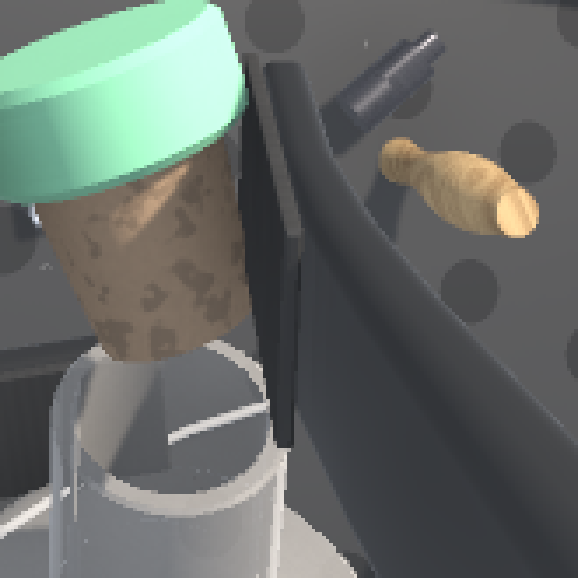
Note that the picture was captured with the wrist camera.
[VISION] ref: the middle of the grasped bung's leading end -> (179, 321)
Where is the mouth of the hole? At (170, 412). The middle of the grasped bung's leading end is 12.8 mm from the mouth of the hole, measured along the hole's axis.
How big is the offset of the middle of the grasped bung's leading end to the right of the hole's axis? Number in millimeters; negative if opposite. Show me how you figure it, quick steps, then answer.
Leading end at (179, 321), hole at (170, 412)
Gap along the axis ≈ 12.8 mm
Pushed straight in, it lands at (173, 433)
Its miss has a component of 4.0 px to the right
Scale that way ≈ 10.92 px/mm
Offset = 4.0 / 10.92 = 0.4 mm
So: 0.4
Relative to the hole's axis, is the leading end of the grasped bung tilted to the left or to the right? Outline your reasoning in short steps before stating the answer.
Leading end at (179, 321)
20 mm back along its center line: (106, 104)
If it were straight, that would be at (189, 129)
The difference has a component of 86.7 px to the left
At about 11.66 px/mm, that's 86.7 / 11.66 = 7.4 mm
Its rear end leans asin(7.4 / 20) = 22° that way, so its leading end points to the right
So: Right
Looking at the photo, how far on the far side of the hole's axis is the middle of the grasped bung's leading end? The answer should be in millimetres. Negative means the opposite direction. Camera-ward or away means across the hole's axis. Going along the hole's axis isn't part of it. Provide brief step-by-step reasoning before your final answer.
Leading end at (179, 321), hole at (170, 412)
Gap along the axis ≈ 12.8 mm
Pushed straight in, it lands at (173, 433)
Its miss has a component of 20.6 px nearer to the camera
Scale that way ≈ 8.53 px/mm
Offset = 20.6 / 8.53 = 2.4 mm
So: -2.4
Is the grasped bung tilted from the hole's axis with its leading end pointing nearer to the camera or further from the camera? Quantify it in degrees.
20 deg nearer
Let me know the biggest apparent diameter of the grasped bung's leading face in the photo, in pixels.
160
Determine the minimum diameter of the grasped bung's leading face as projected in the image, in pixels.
60
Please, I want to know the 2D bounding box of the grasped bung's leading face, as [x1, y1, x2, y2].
[103, 283, 255, 362]
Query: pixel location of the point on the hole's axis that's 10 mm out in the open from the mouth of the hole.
(174, 326)
